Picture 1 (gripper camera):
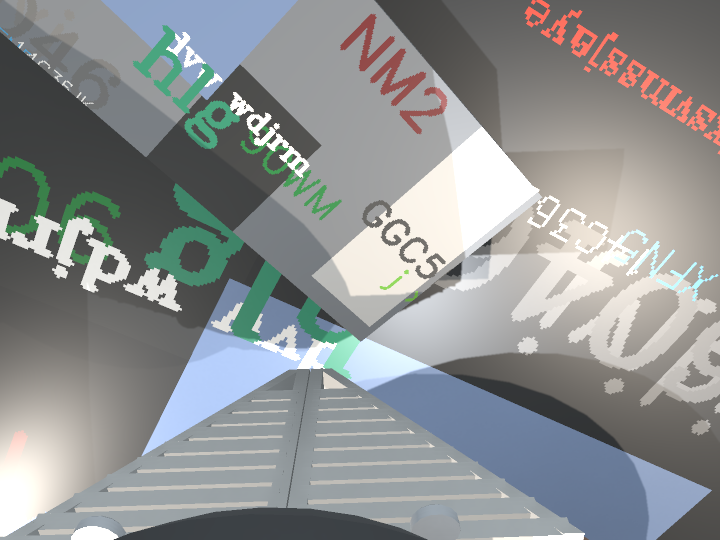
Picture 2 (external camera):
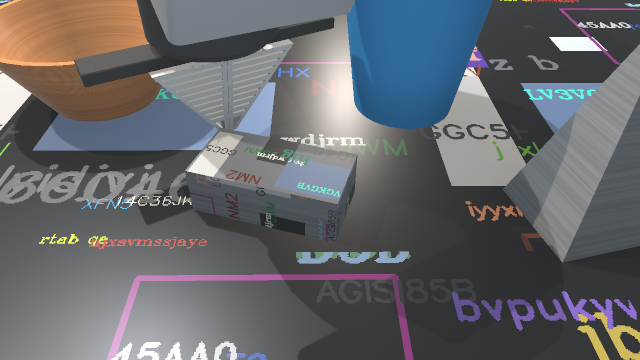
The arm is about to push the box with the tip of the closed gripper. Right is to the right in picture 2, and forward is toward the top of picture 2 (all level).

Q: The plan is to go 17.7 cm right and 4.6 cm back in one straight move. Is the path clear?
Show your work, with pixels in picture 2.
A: Path of the gripper's tip: (227, 128) to (581, 186)
Height above the table: 0.8 cm to 0.8 cm
After 1.5 cm, the body of the gripper hits the cup at (362, 21).
Answer: No.
